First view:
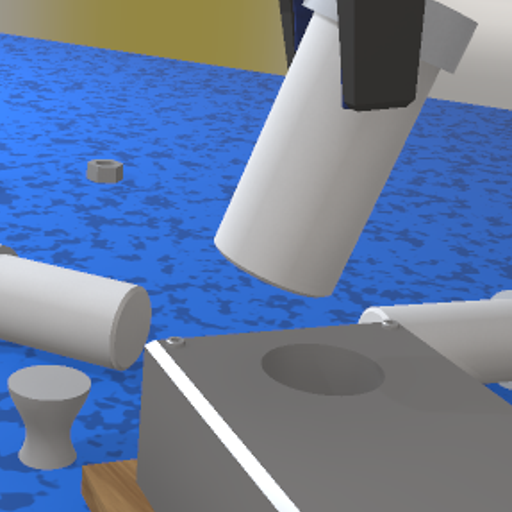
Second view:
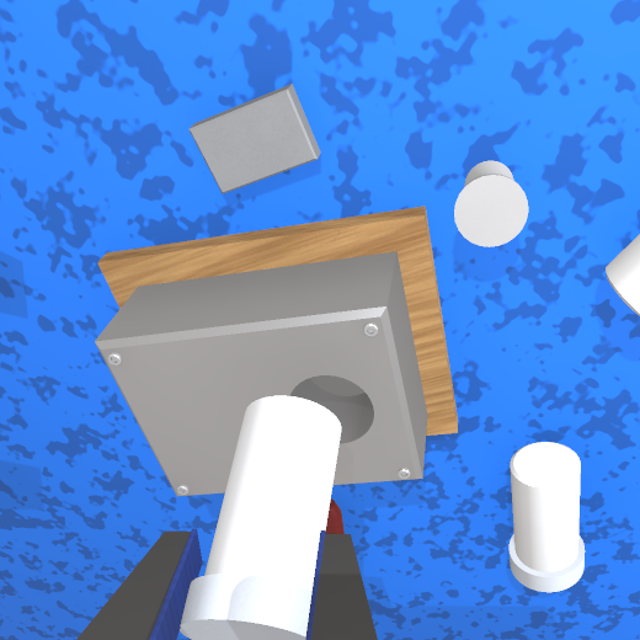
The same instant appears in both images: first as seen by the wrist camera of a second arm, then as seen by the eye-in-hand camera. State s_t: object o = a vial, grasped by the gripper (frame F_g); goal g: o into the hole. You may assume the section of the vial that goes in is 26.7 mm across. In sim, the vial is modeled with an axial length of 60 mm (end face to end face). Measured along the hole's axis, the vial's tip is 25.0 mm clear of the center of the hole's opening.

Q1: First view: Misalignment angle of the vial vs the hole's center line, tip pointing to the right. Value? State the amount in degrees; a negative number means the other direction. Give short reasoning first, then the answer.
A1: Tip at (271,269)
30 mm back along its center line: (333,135)
If it were straight, that would be at (287,124)
The difference has a component of 47.5 px to the right
At about 5.09 px/mm, that's 47.5 / 5.09 = 9.3 mm
Its tail end leans asin(9.3 / 30) = 18° that way, so its tip points to the left
Answer: -18
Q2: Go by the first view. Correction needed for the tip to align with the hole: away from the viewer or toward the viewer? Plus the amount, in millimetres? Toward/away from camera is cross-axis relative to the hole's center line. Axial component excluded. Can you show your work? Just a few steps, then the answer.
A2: The first view: tip at (271,269), hole at (322,368)
The second view: tip at (294,420), hole at (330,411)
Let g be the gap along the axis, d the offset away from the first view's camera, and s the offset to the right in the first view
s ≈ -13.4 mm
In the first view it looks 18.7 mm out along the axis: 0.92 g + 0.4 d + 0.01 s = 18.7
In the second view it looks -9.2 mm across the axis (right is positive): 1.0 d - 0.07 s = -9.2
Solving: g = 24.9 mm, d = -10.1 mm
Answer: away, 10.1 mm
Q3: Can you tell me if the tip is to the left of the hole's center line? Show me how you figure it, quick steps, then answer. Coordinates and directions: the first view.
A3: Tip at (271,269), hole at (322,368)
Gap along the axis ≈ 25.0 mm
Pushed straight in, it lands at (259,379)
Its miss has a component of 61.4 px to the left
Scale that way ≈ 4.59 px/mm
Offset = 61.4 / 4.59 = 13.4 mm
Answer: yes
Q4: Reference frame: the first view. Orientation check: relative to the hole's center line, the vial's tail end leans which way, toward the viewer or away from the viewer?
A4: away
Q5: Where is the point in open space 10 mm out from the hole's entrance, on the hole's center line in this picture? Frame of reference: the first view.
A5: (328,326)
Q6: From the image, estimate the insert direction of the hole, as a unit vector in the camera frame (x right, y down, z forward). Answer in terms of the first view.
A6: [-0.09, 0.92, 0.37]
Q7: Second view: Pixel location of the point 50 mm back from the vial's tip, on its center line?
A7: (258,597)
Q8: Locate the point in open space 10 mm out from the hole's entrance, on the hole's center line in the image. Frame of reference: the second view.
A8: (325,431)
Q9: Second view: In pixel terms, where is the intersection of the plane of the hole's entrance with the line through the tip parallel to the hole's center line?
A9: (310,368)
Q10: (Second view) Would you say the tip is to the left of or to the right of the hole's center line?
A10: left
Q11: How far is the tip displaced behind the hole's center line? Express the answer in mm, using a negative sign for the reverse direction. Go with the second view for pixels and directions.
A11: -13.7
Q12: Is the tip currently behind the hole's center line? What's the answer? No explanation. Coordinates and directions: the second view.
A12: no
